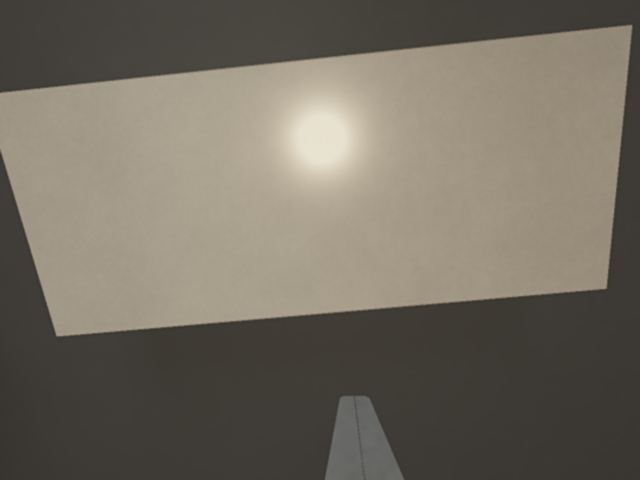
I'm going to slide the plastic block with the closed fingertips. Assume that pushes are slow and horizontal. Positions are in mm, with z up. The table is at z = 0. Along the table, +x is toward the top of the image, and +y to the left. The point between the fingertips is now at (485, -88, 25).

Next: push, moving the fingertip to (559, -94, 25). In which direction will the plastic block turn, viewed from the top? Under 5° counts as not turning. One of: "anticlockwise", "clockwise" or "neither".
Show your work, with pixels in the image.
The push goes from (354, 401) to (379, 171).
In the image, it goes mostly up.
The center of mass is at (315, 186).
The push's line passes right of the center of mass.
Pushing up, right of the center of mass, turns it counterclockwise.
Answer: anticlockwise
